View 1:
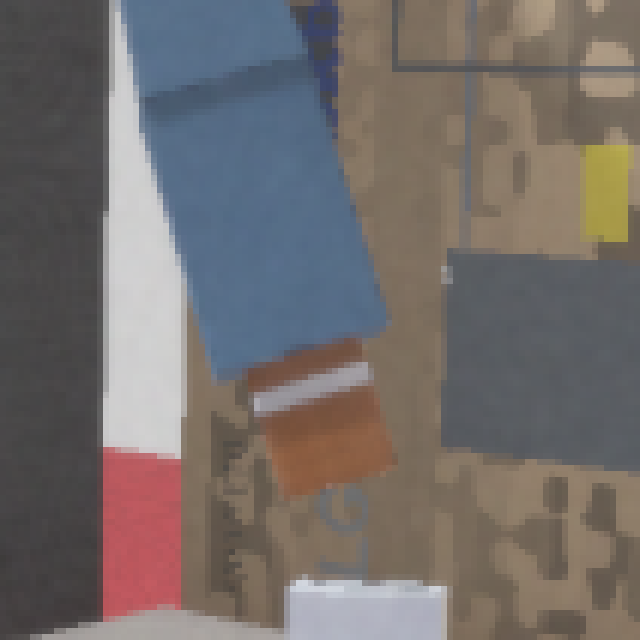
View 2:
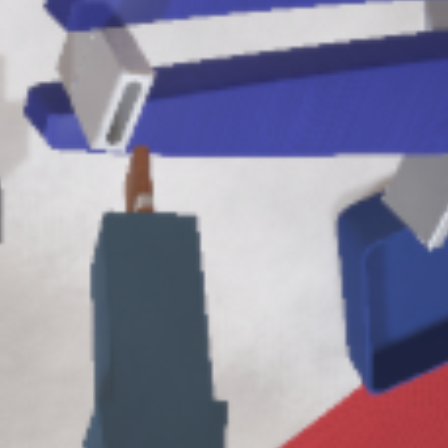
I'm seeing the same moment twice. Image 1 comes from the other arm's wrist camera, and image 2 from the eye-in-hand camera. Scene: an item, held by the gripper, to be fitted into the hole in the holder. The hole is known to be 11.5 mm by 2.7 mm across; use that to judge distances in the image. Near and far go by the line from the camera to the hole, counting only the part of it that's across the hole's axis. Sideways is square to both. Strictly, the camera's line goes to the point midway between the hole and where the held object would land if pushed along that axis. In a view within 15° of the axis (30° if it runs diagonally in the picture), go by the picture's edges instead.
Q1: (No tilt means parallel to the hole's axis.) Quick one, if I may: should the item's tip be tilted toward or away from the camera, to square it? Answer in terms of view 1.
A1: Away
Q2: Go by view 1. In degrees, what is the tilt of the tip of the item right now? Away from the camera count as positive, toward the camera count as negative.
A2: -9°
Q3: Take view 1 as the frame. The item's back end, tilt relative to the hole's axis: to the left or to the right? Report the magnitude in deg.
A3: left, 19°
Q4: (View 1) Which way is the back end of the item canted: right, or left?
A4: It's canted left.
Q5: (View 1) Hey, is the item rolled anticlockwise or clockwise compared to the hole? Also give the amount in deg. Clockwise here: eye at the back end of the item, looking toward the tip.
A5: anticlockwise, 15°
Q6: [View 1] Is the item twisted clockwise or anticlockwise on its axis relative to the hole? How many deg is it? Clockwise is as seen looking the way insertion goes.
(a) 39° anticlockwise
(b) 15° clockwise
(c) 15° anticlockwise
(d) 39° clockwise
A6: c
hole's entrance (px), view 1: (368, 585)
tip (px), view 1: (341, 484)
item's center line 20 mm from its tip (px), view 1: (278, 278)
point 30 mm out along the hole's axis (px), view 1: (377, 261)
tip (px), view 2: (136, 166)
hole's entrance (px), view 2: (123, 113)
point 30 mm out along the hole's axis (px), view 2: (188, 249)
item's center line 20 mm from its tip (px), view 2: (145, 292)
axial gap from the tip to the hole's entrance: 9.4 mm
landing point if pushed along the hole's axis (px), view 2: (118, 128)
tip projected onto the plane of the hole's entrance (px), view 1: (339, 584)
